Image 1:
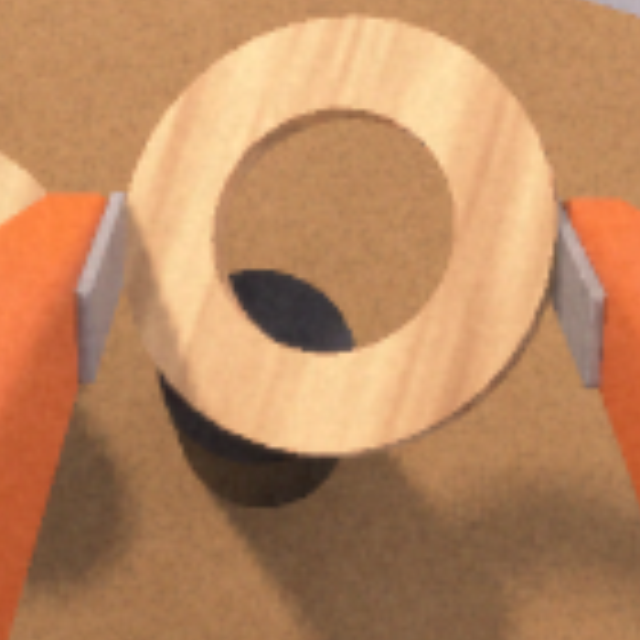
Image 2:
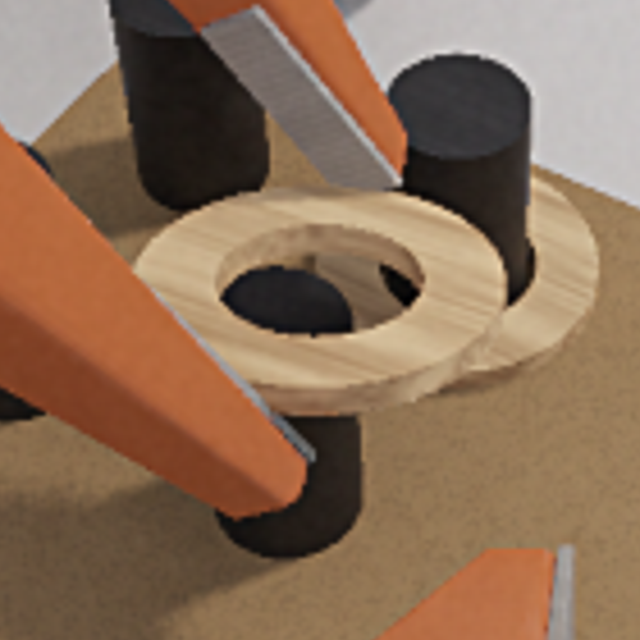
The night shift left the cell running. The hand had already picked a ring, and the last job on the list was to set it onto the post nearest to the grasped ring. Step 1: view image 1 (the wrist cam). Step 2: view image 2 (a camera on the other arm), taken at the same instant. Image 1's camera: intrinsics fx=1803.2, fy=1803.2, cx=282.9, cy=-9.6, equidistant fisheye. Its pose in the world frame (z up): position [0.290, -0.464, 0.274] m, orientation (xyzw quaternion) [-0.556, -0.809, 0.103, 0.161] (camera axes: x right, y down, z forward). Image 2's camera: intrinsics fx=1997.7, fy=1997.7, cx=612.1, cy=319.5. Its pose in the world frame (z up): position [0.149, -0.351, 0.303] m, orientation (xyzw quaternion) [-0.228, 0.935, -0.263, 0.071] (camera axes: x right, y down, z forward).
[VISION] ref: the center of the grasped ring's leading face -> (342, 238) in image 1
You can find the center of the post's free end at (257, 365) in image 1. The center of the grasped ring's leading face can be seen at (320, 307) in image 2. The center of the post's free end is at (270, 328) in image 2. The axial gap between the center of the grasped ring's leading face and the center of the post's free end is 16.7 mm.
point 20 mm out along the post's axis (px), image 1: (254, 324)
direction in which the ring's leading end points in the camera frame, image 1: [0.28, 0.35, 0.89]
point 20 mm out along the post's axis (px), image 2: (259, 224)
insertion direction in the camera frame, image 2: [-0.06, 0.64, 0.77]
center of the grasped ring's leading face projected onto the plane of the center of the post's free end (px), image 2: (327, 391)
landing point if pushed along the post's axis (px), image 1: (338, 279)
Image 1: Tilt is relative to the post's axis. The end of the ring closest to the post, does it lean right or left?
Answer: It leans right.
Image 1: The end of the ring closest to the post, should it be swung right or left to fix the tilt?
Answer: It should be swung left.
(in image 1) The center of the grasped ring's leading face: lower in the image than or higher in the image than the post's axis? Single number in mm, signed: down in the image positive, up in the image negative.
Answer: -9.6
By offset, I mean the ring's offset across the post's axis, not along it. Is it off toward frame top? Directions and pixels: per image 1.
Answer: Yes
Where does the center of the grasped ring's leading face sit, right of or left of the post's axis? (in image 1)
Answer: right
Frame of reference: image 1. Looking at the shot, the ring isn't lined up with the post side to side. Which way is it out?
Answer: Right
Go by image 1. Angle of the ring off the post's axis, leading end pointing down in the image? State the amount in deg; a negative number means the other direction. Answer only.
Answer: -2
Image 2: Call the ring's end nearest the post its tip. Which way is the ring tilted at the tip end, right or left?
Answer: Left
